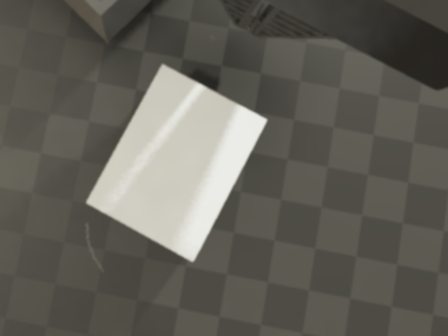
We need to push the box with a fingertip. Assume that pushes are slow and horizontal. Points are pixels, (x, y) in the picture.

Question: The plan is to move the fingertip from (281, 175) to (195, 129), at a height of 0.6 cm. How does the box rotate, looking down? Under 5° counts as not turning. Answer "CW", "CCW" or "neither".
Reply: CCW
